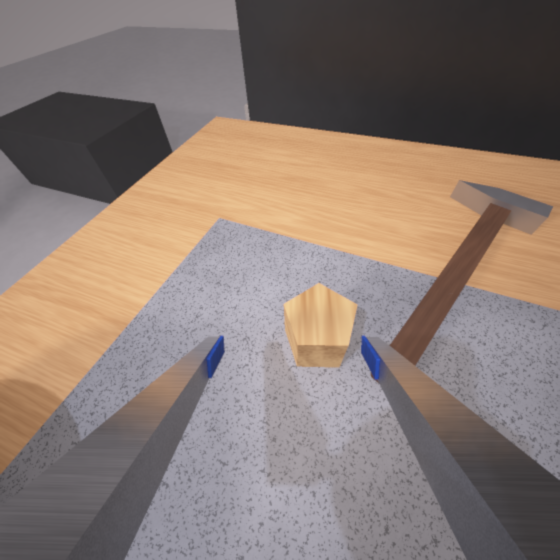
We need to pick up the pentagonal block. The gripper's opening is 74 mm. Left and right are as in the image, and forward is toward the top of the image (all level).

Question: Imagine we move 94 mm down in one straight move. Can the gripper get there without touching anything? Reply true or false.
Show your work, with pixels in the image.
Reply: Path of the gripper's tip: [292, 343] to [292, 390]
Height above the table: 66 mm to -28 mm
After 63 mm, a finger hits the table at [241, 384].
Answer: false

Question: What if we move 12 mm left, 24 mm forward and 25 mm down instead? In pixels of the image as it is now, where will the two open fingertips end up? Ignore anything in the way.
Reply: [218, 325] and [327, 325]

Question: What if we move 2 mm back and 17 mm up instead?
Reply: [216, 332] and [369, 332]

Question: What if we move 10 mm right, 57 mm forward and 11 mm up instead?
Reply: [246, 252] and [363, 251]

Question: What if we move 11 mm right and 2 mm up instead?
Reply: [244, 341] and [383, 342]

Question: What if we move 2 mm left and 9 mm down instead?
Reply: [224, 350] and [354, 350]

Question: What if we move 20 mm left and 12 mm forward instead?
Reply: [193, 325] and [322, 325]

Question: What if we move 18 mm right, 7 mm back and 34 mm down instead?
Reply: [262, 376] and [380, 377]

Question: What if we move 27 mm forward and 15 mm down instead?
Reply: [234, 314] and [348, 313]
